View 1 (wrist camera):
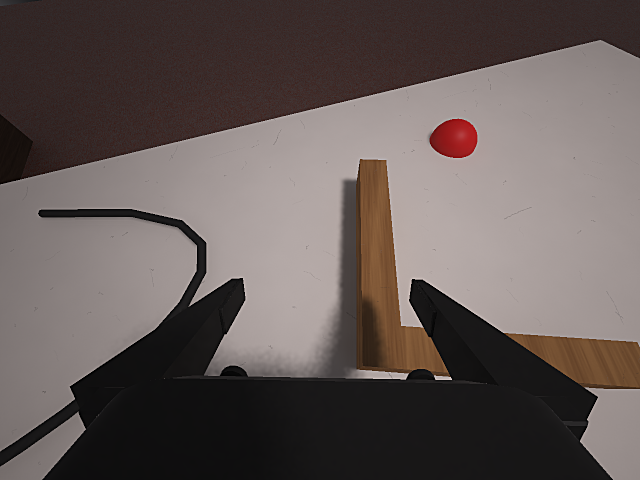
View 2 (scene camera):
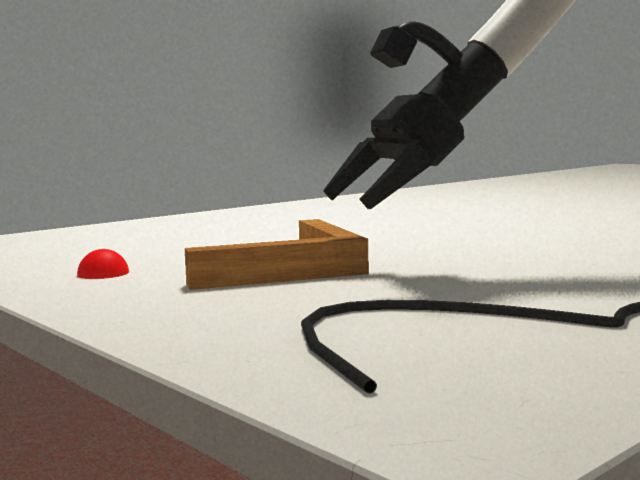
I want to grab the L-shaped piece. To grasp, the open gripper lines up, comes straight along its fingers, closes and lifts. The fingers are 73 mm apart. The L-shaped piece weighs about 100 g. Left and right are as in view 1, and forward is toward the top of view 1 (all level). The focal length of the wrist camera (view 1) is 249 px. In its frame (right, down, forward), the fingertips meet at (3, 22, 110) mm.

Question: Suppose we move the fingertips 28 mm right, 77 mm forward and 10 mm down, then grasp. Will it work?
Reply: No
